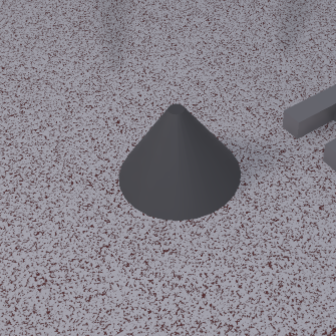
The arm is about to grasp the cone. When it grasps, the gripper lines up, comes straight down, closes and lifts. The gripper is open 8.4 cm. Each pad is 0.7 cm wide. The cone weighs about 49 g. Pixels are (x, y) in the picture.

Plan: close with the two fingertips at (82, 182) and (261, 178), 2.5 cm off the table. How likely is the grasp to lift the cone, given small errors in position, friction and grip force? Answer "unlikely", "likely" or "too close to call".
unlikely
